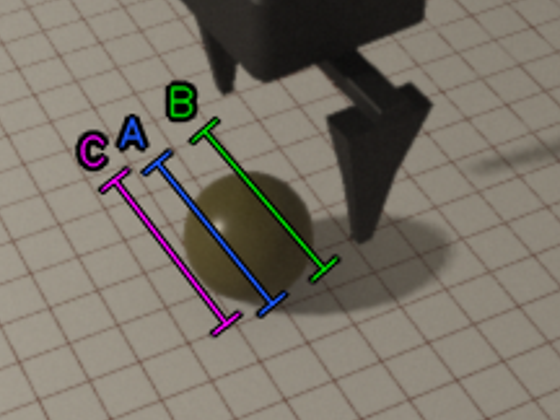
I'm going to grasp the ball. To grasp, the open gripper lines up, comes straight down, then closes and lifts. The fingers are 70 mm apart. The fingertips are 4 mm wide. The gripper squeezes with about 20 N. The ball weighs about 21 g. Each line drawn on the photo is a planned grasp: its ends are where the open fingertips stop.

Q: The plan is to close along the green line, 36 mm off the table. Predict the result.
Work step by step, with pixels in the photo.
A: Open fingertips: [204, 130] and [324, 269]
Way in: clear.
The fingers overlap it by 4 mm from their tips.
They meet a corner or a slope.
That's too steep for friction to hold.
Answer: It slips out of the fingers as they lift.
